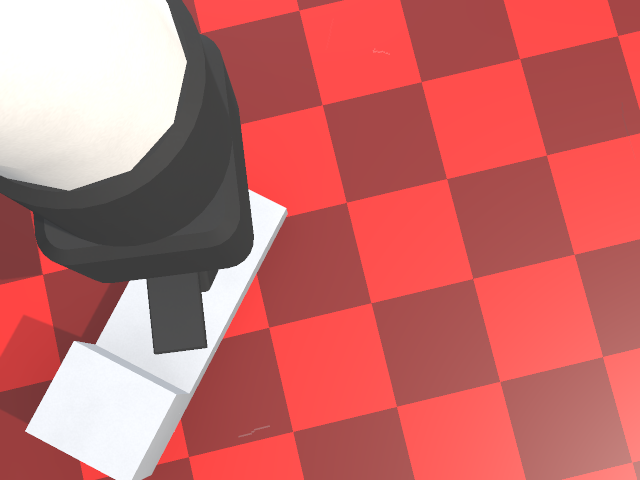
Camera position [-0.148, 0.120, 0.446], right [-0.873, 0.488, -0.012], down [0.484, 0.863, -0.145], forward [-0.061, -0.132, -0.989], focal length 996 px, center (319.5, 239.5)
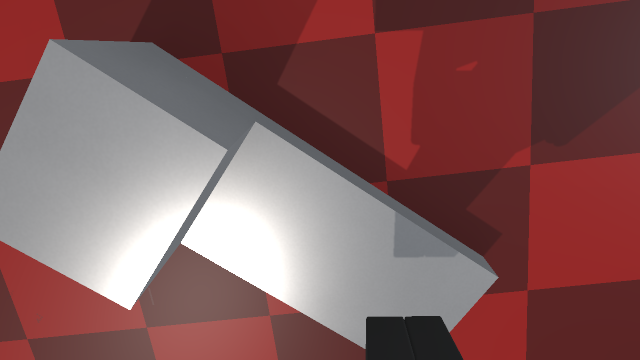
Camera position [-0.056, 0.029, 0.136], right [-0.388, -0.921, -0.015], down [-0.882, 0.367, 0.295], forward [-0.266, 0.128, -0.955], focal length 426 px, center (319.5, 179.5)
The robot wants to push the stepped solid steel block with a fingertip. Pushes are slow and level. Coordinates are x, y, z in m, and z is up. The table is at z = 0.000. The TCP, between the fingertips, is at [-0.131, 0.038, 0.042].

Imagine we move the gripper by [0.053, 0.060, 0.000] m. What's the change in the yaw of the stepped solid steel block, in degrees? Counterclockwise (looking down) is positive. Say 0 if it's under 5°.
-14

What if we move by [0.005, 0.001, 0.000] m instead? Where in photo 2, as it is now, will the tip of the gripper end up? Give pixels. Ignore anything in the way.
[392, 329]
